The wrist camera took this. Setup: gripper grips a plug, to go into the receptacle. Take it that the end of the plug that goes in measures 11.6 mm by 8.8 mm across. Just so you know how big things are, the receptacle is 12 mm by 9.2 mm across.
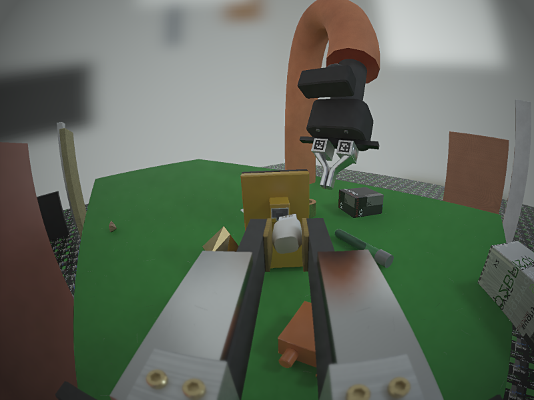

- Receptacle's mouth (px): (279, 213)
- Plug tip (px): (288, 219)
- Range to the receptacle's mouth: 17.5 cm
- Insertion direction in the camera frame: [0.01, -0.29, 0.96]
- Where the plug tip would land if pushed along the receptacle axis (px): (286, 212)

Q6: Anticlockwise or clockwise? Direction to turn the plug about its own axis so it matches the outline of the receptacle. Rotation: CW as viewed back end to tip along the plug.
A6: Clockwise

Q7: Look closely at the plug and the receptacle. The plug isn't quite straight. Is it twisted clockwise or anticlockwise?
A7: anticlockwise

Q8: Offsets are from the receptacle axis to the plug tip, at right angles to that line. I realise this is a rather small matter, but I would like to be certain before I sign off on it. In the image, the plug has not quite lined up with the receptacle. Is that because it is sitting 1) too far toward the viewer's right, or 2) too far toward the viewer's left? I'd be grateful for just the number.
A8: 1

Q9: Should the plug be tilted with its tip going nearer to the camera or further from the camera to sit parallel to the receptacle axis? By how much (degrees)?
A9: 1° nearer

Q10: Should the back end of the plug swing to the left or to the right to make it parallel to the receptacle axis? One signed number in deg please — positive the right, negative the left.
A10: 6

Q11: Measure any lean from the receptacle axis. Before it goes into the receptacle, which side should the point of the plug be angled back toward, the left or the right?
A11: It should be angled back toward the left.
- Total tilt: 6°
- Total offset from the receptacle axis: 5.3 mm
